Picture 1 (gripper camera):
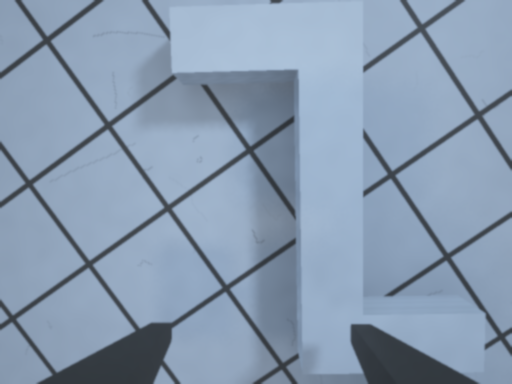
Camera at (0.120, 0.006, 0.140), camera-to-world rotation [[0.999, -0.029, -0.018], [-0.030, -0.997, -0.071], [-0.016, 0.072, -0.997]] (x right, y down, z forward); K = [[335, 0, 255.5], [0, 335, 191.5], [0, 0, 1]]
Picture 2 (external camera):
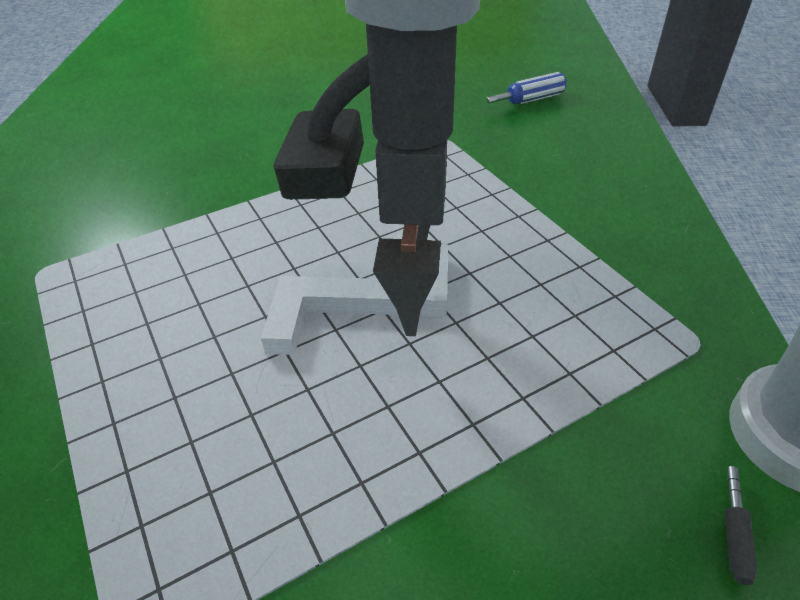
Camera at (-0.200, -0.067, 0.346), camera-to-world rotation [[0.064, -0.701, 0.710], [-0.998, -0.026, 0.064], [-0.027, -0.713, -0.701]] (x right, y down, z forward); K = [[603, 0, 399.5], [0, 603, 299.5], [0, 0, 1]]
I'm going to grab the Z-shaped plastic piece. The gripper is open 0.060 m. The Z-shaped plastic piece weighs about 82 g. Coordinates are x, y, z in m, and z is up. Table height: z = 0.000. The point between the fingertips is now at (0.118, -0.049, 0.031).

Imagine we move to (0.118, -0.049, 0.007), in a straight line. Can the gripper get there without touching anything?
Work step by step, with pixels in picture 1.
Path of the gripper's tip: (260, 331) to (260, 302)
Height above the table: 0.031 m to 0.007 m
After 0.014 m, a finger hits the Z-shaped plastic piece at (340, 307).
Answer: No.

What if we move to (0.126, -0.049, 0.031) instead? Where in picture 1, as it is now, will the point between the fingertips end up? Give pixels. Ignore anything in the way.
(283, 331)

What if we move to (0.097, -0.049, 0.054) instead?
(181, 375)
